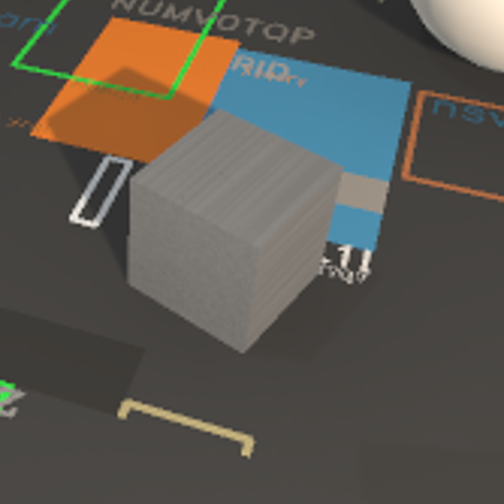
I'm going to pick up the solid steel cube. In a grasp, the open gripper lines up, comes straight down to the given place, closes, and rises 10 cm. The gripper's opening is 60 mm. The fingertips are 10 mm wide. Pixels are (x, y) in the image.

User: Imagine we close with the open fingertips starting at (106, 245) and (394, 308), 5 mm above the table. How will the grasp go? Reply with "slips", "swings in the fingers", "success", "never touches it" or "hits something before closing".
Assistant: success
